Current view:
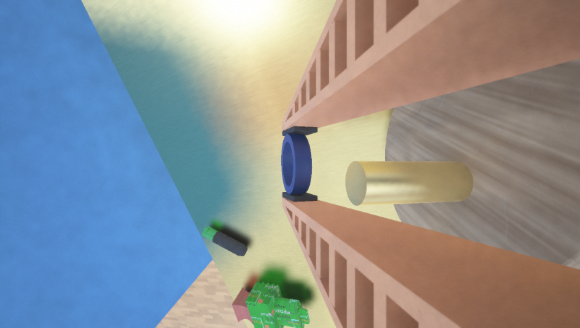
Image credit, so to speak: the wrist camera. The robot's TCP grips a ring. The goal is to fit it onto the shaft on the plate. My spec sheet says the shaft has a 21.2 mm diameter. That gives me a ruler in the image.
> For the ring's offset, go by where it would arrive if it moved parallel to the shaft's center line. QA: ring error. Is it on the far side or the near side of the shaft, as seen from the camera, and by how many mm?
Far side, 12.5 mm

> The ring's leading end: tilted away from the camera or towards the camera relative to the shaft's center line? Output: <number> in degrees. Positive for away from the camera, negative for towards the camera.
0

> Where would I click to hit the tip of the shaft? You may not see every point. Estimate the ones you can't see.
(355, 183)

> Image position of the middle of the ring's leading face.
(302, 163)

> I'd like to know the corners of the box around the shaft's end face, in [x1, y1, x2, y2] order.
[345, 161, 366, 205]

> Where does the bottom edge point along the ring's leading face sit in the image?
(303, 193)

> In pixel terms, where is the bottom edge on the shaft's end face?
(355, 205)

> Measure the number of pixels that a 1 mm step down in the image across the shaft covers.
2.1

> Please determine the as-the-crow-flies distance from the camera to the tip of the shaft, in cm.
13.1 cm

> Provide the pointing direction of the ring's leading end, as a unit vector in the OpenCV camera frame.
[0.97, -0.03, 0.24]

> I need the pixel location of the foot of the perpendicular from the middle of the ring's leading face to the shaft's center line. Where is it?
(310, 184)

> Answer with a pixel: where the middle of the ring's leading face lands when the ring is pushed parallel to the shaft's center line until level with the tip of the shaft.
(343, 163)
